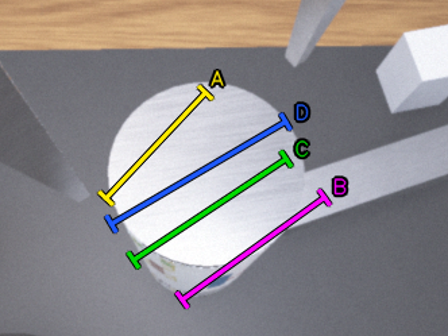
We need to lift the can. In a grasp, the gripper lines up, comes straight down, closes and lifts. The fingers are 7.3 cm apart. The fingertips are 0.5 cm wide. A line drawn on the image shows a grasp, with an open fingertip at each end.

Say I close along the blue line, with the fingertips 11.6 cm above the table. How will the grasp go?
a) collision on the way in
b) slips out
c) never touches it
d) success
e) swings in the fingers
d
